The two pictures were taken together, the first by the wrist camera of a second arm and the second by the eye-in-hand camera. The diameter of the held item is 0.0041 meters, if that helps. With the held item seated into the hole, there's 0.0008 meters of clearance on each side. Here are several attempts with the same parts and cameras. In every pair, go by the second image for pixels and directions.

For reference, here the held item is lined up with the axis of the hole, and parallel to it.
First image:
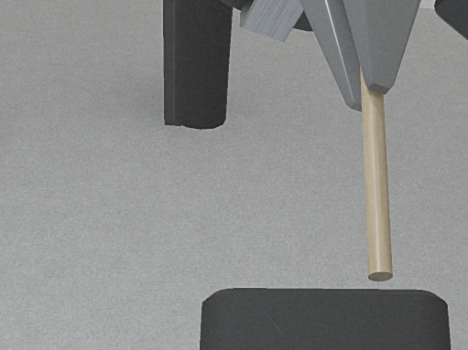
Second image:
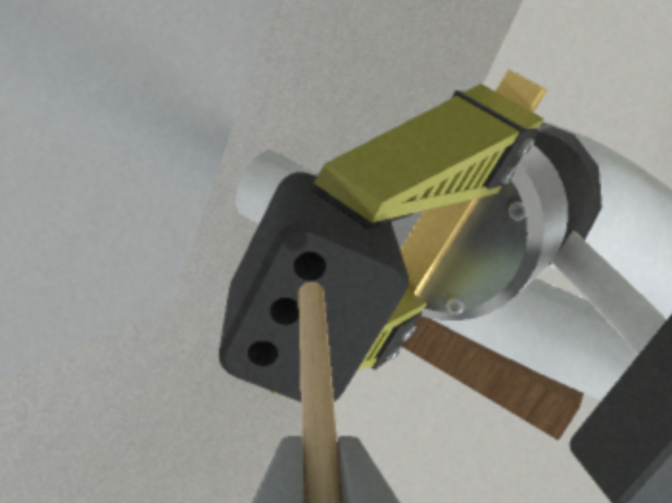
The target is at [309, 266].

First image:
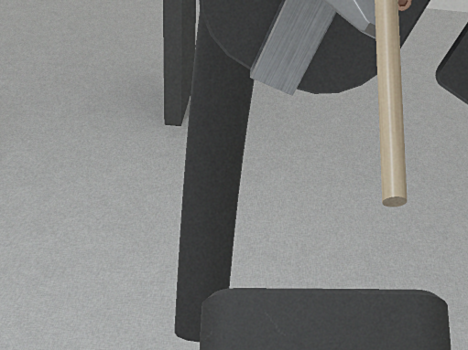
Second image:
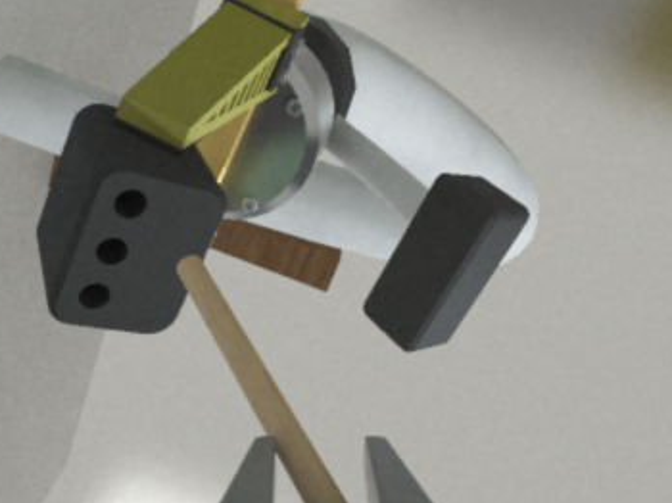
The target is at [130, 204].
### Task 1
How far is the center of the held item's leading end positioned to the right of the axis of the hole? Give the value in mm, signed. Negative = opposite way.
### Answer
+4.9
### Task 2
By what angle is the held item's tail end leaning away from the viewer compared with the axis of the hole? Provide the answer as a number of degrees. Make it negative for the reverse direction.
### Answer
+4
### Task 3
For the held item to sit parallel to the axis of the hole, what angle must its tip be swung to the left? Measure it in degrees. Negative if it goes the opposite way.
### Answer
-4
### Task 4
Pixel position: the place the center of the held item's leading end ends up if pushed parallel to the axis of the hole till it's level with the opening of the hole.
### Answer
[159, 199]
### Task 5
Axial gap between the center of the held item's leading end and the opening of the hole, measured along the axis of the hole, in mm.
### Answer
20.9 mm

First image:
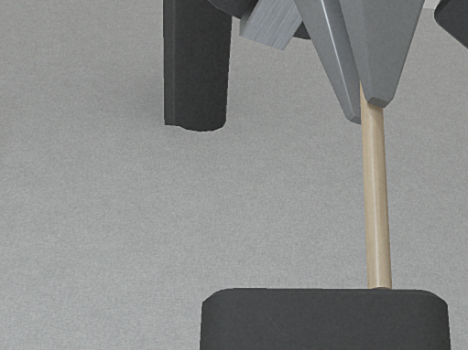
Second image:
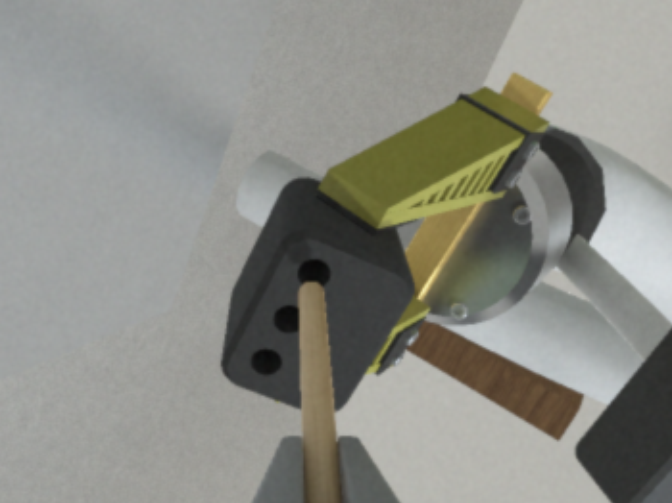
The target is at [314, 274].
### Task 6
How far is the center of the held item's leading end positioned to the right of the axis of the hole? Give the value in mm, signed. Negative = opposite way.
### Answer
-0.7
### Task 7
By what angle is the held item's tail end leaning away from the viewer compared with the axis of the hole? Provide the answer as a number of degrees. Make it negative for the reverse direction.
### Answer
0
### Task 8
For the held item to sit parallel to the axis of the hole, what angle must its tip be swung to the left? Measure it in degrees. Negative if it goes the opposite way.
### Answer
0
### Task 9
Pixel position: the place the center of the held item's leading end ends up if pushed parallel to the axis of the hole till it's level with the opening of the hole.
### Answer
[310, 272]
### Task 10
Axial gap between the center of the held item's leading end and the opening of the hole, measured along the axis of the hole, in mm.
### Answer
7.0 mm

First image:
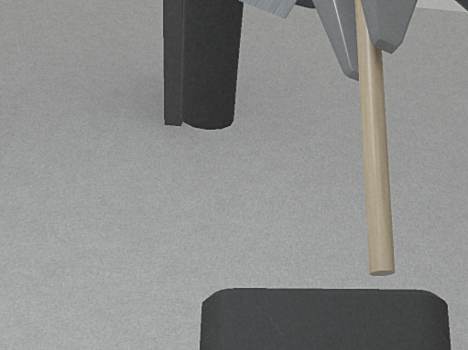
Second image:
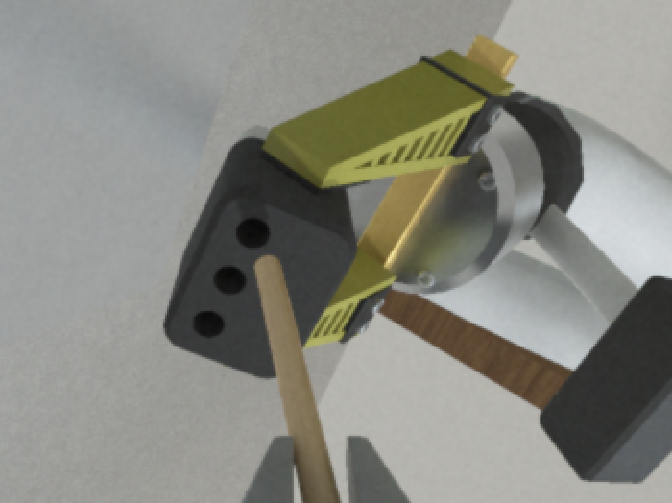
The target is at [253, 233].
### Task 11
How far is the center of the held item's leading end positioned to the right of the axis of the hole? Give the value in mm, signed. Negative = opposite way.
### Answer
+2.8
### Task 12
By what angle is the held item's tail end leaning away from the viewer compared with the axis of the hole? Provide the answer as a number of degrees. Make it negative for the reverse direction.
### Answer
+6
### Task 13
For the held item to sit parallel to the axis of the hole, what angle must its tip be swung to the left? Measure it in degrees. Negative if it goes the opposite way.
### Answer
-10
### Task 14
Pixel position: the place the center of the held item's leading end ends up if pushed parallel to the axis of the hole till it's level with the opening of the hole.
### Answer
[269, 241]
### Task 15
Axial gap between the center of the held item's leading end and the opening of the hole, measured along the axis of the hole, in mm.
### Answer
8.6 mm
